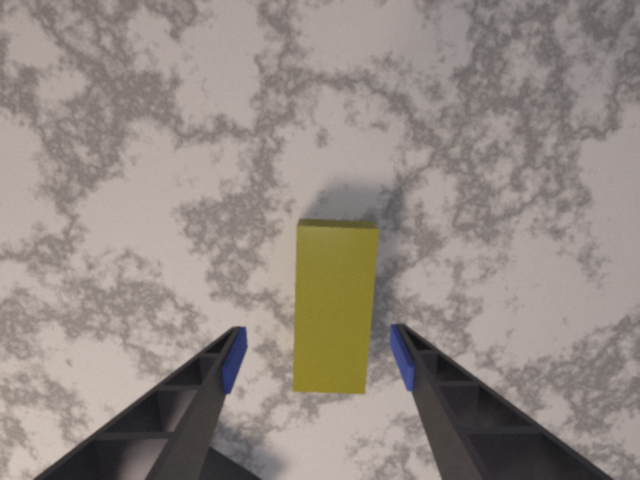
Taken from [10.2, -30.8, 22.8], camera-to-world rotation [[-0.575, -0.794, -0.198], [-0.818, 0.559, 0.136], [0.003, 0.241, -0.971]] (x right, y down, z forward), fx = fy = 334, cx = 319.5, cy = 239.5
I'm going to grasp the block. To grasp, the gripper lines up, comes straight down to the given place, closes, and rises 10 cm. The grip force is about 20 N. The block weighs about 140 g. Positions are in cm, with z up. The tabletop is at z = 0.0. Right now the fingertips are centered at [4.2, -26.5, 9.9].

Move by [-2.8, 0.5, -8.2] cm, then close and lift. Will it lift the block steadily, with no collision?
Yes

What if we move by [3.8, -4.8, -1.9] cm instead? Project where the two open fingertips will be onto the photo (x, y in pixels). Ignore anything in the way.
[288, 194] and [426, 192]

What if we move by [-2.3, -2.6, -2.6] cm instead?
[326, 317] and [447, 315]

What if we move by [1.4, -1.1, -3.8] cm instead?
[262, 268] and [378, 267]
